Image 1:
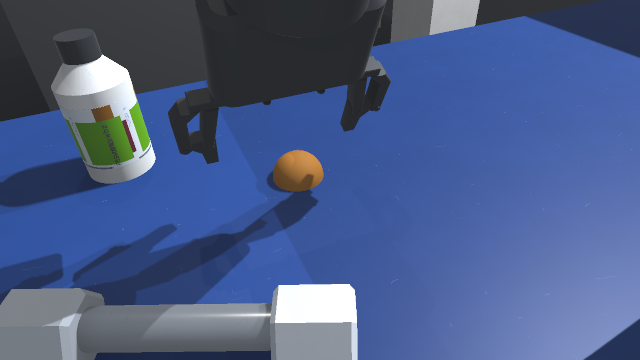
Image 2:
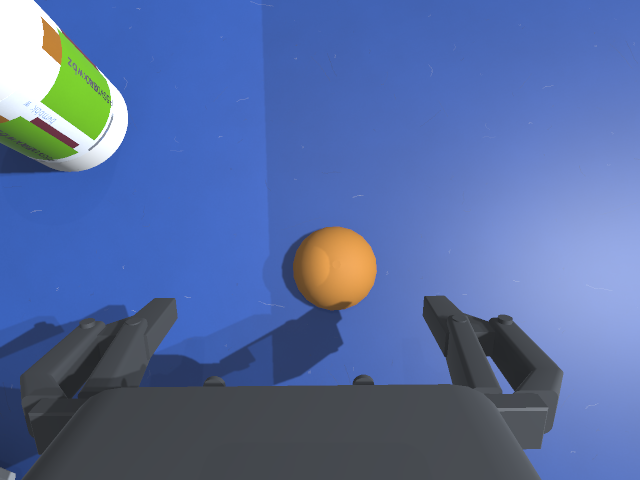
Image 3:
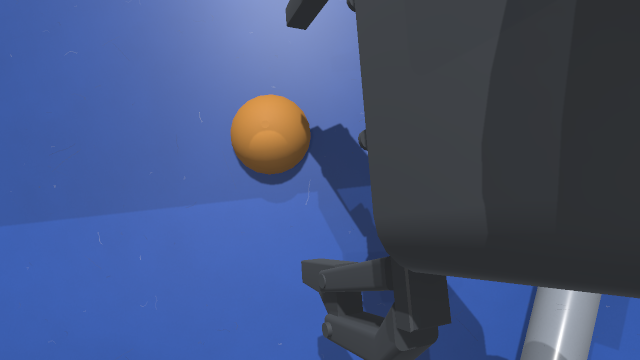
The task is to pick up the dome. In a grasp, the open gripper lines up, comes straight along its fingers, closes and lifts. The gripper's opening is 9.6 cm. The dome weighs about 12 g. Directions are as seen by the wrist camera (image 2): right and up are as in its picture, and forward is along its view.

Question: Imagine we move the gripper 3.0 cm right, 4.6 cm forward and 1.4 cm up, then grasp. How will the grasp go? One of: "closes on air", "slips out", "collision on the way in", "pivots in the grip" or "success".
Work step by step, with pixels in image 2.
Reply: Open fingertips: (269, 266) and (461, 264)
Their height above the table: 0.7 cm
Way in: clear.
The fingers overlap it by 1.5 cm from their tips.
Width at the pads: 4.0 cm
Once gripped, the pads press on it about 20° from head-on.
Weight: about 12 g
Center of mass: (335, 266)
The pads can hold that.
Answer: success

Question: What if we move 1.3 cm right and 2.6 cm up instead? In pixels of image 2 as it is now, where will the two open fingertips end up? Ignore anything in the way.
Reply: (210, 241) and (456, 240)

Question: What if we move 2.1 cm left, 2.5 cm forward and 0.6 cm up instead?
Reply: (147, 287) and (361, 285)

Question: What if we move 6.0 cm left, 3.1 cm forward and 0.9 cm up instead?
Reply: (70, 278) and (277, 277)
